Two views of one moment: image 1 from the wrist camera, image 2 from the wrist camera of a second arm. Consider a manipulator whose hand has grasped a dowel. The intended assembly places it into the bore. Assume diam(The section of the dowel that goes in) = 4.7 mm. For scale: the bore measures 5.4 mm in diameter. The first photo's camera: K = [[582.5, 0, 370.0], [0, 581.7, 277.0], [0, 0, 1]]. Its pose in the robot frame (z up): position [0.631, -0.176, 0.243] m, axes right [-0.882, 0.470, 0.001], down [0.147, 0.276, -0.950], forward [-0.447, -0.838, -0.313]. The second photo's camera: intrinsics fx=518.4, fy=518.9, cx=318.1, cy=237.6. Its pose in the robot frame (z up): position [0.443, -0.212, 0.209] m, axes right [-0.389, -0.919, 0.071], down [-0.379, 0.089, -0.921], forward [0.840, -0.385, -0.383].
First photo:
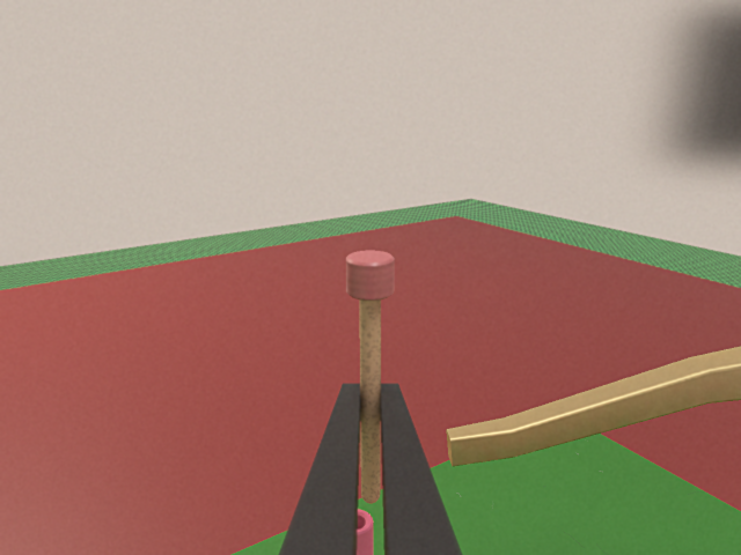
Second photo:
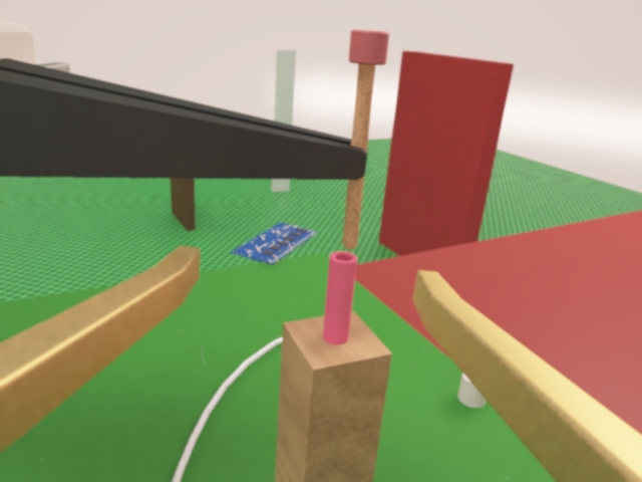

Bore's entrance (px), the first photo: (355, 520)
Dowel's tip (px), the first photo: (370, 500)
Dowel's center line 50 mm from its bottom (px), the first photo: (370, 314)
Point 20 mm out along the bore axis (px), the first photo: (354, 451)
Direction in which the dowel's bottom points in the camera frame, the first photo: [0.00, 0.95, 0.32]
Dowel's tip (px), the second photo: (349, 249)
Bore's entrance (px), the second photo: (343, 256)
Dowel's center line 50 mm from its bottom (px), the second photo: (365, 82)
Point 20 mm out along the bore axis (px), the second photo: (349, 197)
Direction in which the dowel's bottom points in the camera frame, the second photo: [-0.06, 0.92, 0.38]
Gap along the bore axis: 4.5 mm
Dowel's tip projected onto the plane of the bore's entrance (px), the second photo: (348, 262)
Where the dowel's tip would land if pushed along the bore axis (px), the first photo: (370, 515)
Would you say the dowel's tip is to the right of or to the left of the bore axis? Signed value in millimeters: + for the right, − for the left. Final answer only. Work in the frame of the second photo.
+1.6
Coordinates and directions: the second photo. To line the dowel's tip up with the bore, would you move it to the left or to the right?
Left
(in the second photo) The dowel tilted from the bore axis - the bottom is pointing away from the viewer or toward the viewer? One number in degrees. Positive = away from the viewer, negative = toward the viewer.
-0.2
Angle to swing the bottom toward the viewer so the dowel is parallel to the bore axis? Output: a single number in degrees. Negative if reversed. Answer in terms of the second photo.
-0.2
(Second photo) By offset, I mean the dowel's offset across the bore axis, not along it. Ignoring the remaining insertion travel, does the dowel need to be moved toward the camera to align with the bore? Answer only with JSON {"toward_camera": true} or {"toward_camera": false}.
{"toward_camera": false}
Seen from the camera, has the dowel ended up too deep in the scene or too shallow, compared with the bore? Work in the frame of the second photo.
Too shallow
